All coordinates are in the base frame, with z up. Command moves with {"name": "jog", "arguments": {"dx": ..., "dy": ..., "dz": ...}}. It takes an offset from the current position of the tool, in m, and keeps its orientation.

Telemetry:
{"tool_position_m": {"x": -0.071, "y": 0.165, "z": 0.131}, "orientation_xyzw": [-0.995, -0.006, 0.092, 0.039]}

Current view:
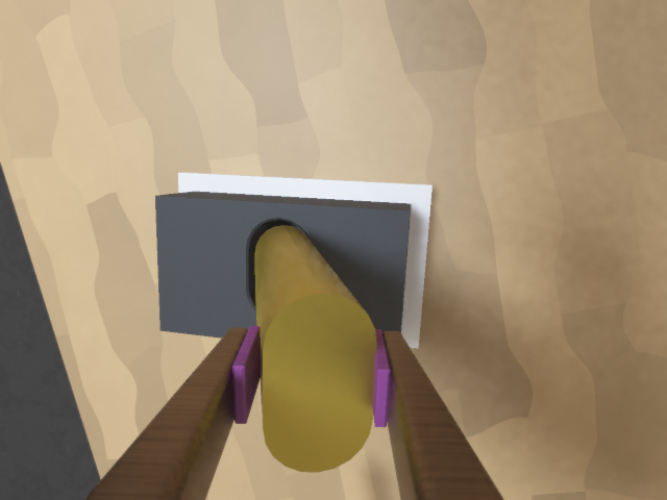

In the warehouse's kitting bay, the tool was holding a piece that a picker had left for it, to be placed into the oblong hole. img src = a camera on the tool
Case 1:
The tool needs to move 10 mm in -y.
{"name": "jog", "arguments": {"dx": 0.000, "dy": -0.010, "dz": 0.000}}
